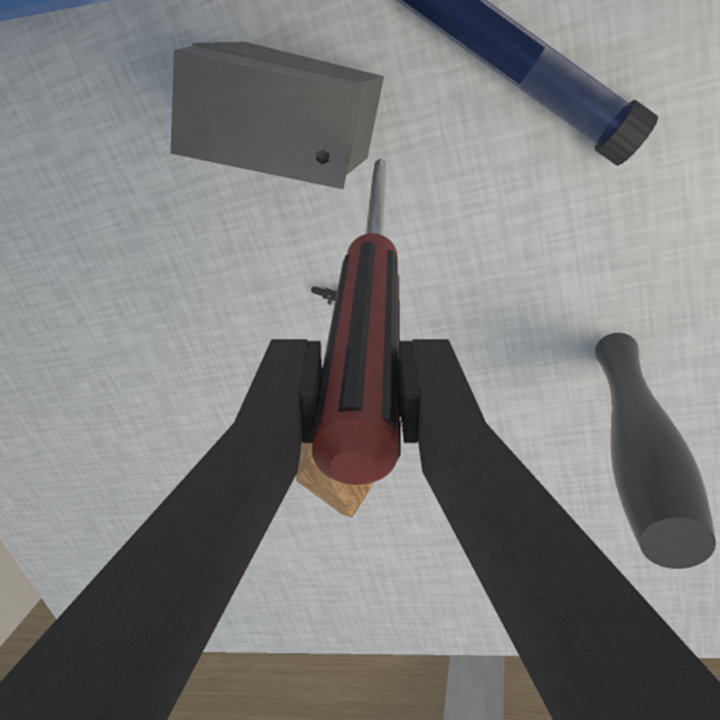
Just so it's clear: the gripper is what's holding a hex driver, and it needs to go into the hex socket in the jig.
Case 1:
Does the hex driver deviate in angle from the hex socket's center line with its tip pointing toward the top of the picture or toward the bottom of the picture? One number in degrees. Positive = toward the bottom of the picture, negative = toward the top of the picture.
-2

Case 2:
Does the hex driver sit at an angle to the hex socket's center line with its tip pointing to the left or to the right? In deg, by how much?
Right, 2°

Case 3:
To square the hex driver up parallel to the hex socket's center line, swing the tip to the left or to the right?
Left

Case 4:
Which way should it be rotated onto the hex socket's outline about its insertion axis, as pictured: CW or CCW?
CW

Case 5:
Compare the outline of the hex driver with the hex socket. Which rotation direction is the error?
Counterclockwise
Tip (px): [380, 164]
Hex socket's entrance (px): [322, 157]
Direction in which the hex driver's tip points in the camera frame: [0.05, -0.54, 0.84]

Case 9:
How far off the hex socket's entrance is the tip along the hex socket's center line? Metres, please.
Unclear when looking along the axis: probably 0.0000 to 0.0230 m. A look from the side would settle it.
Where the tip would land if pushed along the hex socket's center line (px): [380, 163]
